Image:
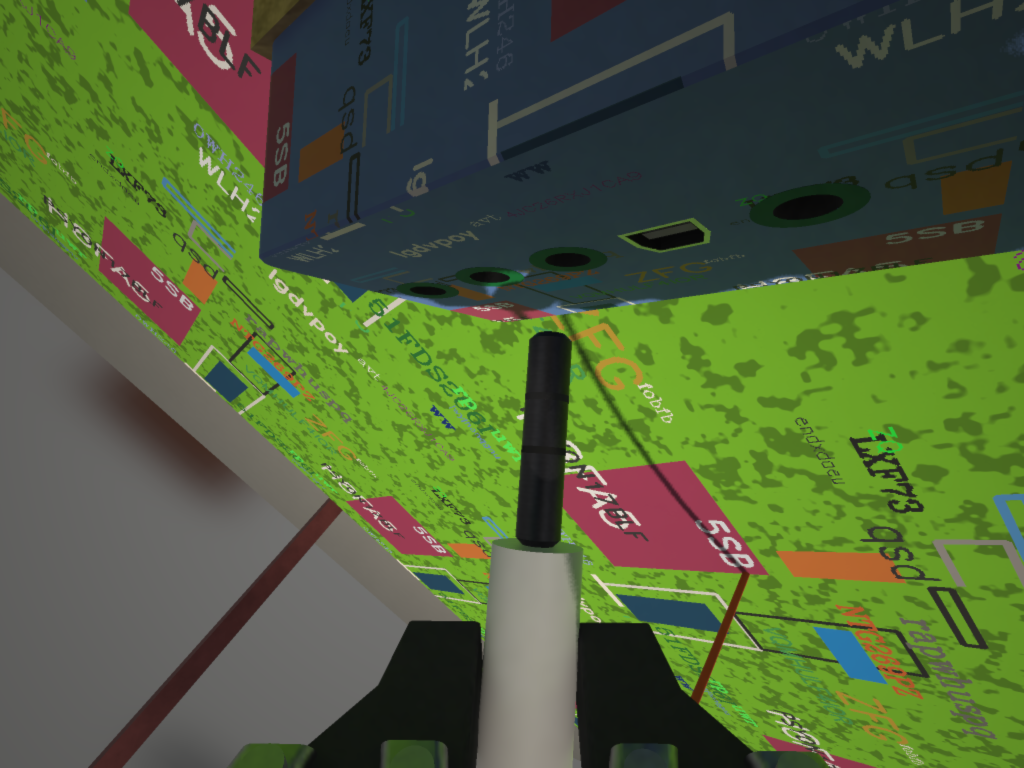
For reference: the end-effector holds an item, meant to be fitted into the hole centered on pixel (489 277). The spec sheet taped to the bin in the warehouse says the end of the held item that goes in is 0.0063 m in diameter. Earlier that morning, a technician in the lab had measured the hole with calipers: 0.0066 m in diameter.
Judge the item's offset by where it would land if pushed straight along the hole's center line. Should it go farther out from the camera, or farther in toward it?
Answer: Farther out from the camera, 7 mm.

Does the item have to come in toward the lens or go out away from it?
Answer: out

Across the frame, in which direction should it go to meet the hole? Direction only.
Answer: left

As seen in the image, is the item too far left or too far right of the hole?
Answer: Too far right

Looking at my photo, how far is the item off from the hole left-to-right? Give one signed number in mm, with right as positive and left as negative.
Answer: +10 mm

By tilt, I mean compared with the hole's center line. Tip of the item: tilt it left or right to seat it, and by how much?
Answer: Left by 3°

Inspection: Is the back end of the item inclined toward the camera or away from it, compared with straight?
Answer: The back end is inclined 5° toward the camera.
